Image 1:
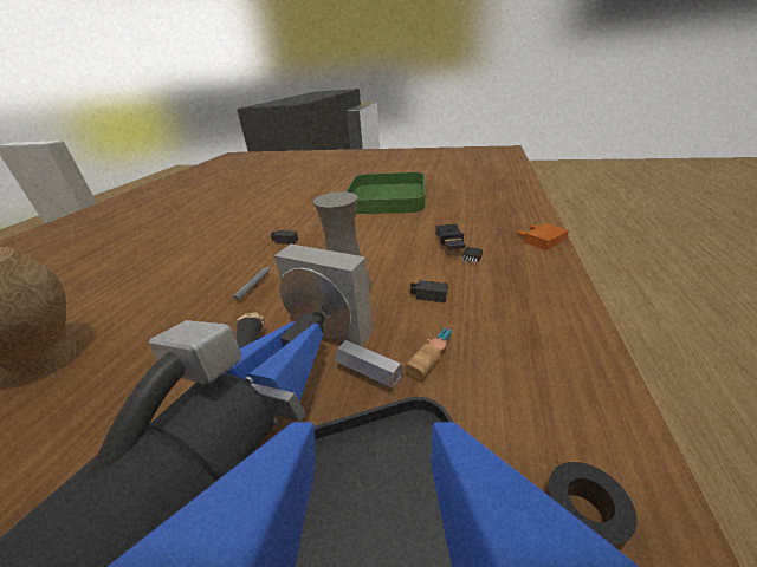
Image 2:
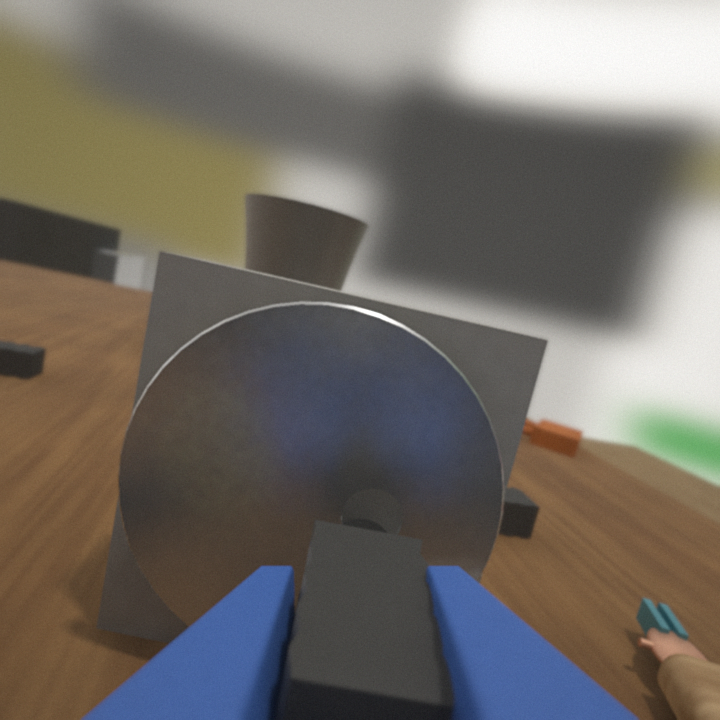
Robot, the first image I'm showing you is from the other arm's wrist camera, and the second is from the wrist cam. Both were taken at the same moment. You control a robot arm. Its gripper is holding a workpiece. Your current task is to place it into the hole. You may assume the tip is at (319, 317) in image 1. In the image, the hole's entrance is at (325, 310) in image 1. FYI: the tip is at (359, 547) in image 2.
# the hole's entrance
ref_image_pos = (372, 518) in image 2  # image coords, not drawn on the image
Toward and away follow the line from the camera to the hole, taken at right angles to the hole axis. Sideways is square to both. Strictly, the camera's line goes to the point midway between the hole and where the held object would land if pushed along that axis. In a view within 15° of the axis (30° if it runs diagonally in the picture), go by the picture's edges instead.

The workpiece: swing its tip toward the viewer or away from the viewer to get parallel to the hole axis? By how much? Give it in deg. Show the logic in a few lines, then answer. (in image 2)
If it were straight, the workpiece would be seen about 29° from end-on
It's seen about 29° from end-on
Its rear end leans 29 - 29 = 0°
=> 0 degrees
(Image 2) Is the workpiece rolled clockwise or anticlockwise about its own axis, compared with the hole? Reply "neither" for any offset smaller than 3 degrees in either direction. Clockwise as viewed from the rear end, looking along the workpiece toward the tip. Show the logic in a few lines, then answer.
Across its tip, its midline runs from (329, 542) to (389, 553)
Matched to the hole, that would run from (329, 541) to (389, 554)
So it's rolled about 2° anticlockwise
=> neither
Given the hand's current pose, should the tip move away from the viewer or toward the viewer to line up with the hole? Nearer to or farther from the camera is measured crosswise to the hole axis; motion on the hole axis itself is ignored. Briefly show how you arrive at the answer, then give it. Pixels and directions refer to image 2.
Image 2: tip at (359, 547), hole at (372, 518)
Image 1: tip at (319, 317), hole at (325, 310)
Let g be the gap along the axis, d the offset away from image 2's camera, and s the offset to the right in image 2
s ≈ -2.2 mm
In image 2 it looks 4.5 mm out along the axis: 0.44 g + 0.9 d + 0.03 s = 4.5
In image 1 it looks 7.3 mm out along the axis: 0.78 g + 0.36 d - 0.51 s = 7.3
Solving: g = 7.2 mm, d = 1.6 mm
=> Toward
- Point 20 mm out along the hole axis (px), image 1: (311, 325)
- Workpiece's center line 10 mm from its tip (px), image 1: (311, 324)
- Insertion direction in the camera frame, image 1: [0.44, -0.52, 0.73]
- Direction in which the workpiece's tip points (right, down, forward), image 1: [0.44, -0.52, 0.73]
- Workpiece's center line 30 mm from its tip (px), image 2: (359, 701)
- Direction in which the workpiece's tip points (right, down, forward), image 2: [0.00, -0.15, 0.99]
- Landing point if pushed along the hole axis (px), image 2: (359, 526)
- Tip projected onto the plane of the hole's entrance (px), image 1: (324, 311)
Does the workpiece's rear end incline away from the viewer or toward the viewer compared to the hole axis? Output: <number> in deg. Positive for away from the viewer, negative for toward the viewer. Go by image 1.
0
